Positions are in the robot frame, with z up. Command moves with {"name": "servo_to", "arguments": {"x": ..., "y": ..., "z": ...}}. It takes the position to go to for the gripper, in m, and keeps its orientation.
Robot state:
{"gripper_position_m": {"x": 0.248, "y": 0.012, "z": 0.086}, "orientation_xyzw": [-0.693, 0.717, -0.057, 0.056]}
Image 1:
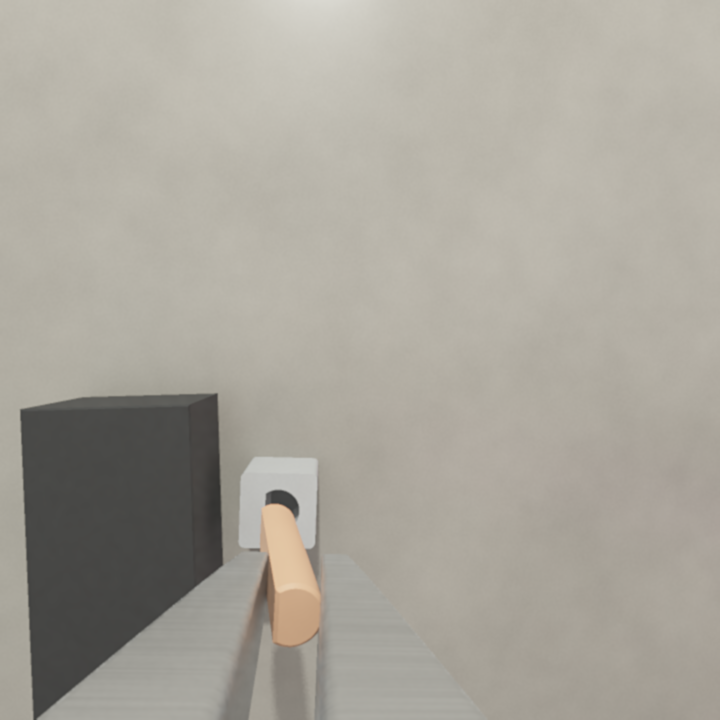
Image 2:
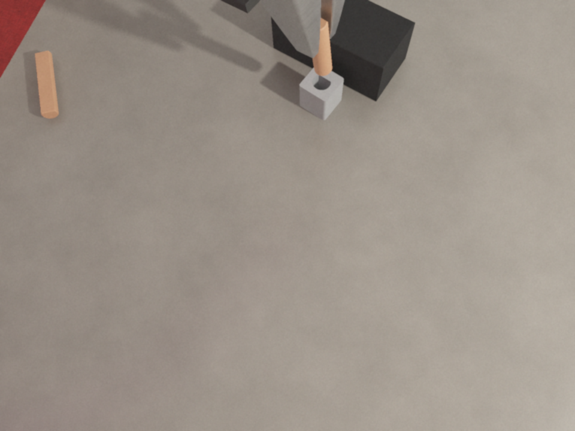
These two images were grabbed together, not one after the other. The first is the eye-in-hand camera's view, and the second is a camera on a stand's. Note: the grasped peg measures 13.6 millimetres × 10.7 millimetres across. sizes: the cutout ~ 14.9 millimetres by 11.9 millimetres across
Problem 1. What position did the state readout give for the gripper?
{"x": 0.248, "y": 0.012, "z": 0.086}
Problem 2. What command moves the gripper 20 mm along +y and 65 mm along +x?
{"name": "servo_to", "arguments": {"x": 0.313, "y": 0.032, "z": 0.086}}
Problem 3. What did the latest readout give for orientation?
[-0.693, 0.717, -0.057, 0.056]
